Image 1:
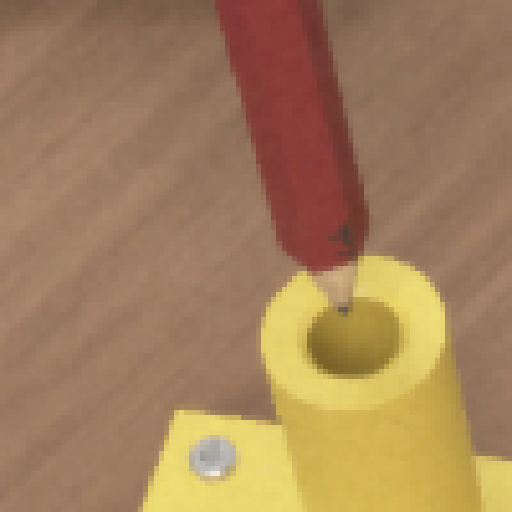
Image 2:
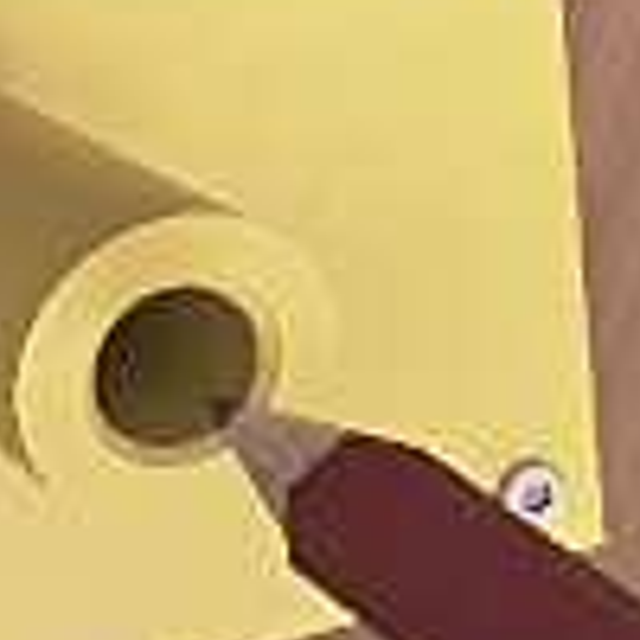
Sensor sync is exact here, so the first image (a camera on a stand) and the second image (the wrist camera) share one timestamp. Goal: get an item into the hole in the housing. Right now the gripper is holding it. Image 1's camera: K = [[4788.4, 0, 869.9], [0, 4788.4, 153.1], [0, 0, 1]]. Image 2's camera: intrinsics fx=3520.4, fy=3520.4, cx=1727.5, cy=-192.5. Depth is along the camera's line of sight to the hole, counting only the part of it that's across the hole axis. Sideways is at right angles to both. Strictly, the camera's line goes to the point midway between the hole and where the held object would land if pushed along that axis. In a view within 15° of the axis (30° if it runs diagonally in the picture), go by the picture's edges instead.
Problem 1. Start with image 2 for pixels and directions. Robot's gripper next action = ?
Tilt the item's back end 2.8° toward the top of the picture and 6.5° to the near side, pivoting on its leading end. Move the item 1 mm toward the top of the picture. Then guide it straight in.
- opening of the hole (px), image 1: [353, 331]
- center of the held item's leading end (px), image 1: [344, 312]
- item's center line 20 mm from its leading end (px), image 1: [317, 203]
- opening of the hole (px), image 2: [183, 370]
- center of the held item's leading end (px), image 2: [214, 402]
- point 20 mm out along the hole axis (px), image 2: [355, 472]
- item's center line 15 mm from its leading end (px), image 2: [361, 509]
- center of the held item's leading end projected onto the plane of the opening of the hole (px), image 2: [182, 383]
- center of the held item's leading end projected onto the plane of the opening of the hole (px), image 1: [350, 337]
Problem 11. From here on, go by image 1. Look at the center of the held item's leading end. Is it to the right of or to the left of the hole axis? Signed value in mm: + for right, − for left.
0
